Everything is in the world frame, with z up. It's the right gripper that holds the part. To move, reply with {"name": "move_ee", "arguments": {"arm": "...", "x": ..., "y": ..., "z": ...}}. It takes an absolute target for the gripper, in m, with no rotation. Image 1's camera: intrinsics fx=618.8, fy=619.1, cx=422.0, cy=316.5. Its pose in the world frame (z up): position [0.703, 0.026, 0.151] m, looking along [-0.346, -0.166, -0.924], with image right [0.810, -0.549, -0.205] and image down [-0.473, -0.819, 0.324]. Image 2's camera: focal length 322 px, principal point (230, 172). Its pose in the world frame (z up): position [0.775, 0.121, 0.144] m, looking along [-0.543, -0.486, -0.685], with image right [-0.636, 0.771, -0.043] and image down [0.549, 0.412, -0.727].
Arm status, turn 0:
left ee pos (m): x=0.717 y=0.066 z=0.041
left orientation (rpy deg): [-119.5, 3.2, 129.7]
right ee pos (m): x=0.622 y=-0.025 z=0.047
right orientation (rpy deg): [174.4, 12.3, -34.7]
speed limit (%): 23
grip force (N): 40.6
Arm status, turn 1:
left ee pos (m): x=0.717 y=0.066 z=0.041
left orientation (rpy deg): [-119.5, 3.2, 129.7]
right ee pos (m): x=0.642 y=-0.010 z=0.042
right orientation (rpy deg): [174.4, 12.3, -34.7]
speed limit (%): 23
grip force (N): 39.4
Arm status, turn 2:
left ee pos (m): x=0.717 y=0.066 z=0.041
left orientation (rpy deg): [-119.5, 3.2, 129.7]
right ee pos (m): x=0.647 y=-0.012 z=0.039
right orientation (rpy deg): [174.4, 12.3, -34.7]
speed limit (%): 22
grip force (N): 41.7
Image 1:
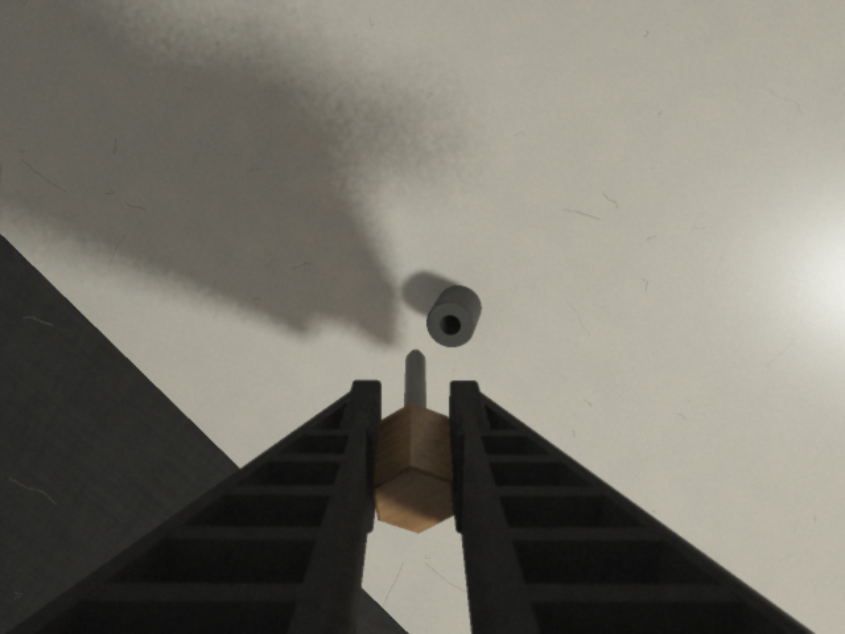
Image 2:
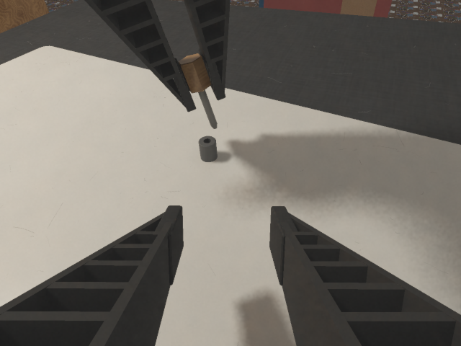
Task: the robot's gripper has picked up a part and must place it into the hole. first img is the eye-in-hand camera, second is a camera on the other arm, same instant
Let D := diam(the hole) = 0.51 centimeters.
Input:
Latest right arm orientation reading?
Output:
[174.4, 12.3, -34.7]
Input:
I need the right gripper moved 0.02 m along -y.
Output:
{"name": "move_ee", "arguments": {"arm": "right", "x": 0.647, "y": -0.032, "z": 0.039}}
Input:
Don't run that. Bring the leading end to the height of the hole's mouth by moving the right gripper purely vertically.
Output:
{"name": "move_ee", "arguments": {"arm": "right", "x": 0.647, "y": -0.012, "z": 0.035}}
